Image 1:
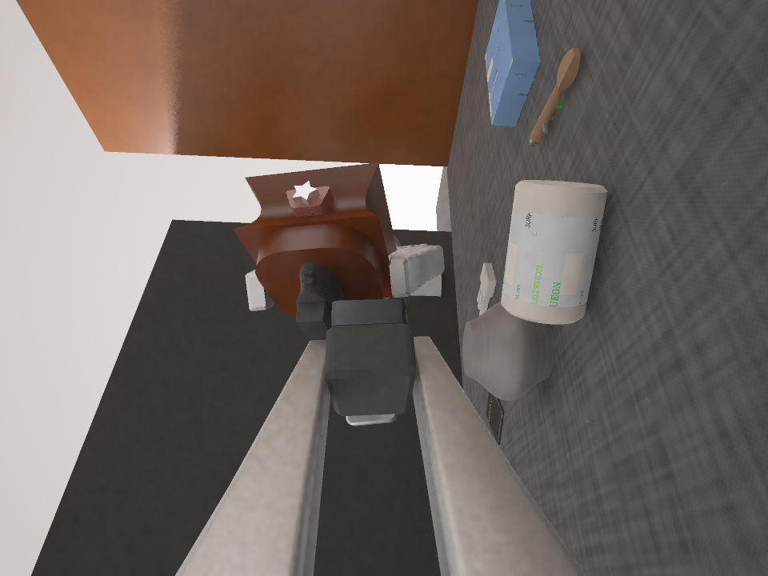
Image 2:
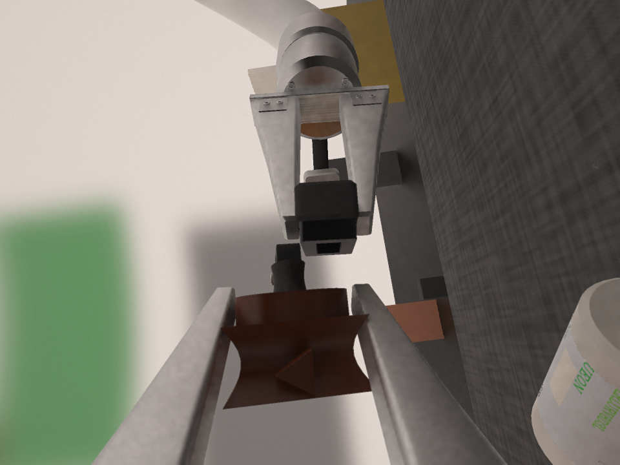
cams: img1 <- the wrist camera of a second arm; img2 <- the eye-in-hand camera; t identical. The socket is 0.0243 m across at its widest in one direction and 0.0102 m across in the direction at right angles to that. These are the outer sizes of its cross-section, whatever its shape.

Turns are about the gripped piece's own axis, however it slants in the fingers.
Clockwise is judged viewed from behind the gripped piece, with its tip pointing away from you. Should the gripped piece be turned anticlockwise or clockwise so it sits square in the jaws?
anticlockwise
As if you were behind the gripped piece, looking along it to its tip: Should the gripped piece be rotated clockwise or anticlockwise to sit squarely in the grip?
anticlockwise
